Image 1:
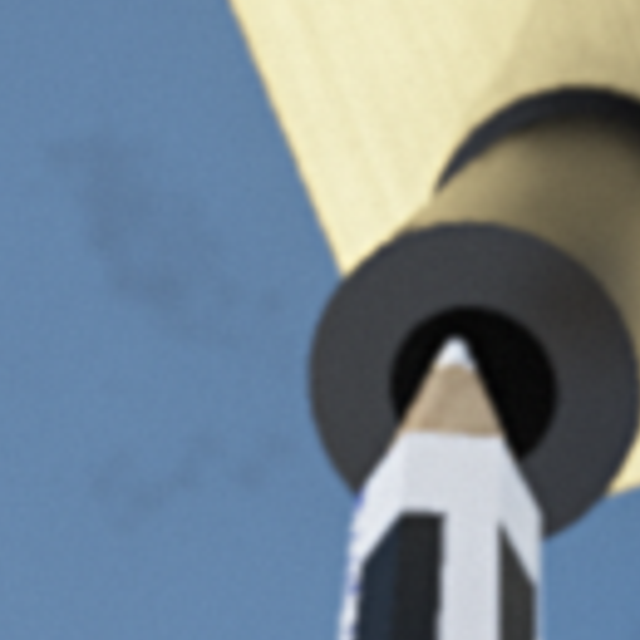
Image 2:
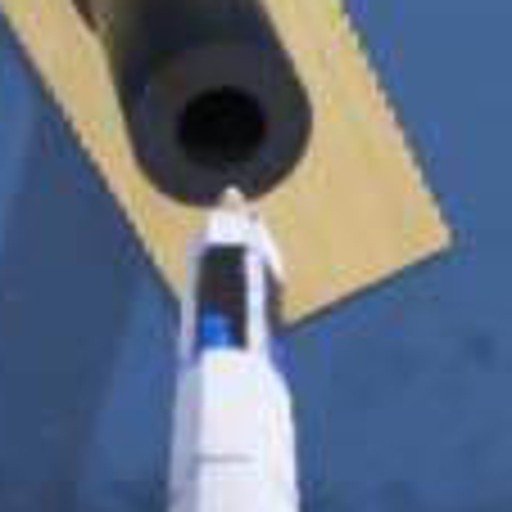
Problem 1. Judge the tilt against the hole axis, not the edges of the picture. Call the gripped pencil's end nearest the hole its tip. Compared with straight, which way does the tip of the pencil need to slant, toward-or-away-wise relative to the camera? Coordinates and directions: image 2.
Toward the camera

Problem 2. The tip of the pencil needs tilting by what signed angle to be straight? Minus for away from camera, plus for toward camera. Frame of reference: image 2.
+14°

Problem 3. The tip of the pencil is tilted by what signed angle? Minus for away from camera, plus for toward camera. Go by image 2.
-14°

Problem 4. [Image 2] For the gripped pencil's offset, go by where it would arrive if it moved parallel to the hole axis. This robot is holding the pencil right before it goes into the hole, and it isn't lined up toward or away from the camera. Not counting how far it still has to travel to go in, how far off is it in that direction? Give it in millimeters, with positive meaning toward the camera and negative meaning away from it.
-4 mm

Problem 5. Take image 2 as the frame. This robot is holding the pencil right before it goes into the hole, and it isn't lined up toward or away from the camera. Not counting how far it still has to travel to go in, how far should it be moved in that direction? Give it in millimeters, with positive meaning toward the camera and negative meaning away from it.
+4 mm

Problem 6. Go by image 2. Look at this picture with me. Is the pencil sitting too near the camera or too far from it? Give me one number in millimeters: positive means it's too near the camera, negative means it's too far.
-4 mm

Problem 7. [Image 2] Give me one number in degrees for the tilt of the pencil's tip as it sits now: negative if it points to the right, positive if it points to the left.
-6°

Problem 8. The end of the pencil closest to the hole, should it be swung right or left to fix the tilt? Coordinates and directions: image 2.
It should be swung left.

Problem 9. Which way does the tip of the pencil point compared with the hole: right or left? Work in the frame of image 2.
Right

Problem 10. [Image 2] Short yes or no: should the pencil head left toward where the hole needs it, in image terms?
No

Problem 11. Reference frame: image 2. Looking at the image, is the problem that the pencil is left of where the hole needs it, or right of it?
It's left of it.

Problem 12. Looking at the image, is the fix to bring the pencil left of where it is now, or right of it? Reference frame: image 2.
The fix is to bring it right.
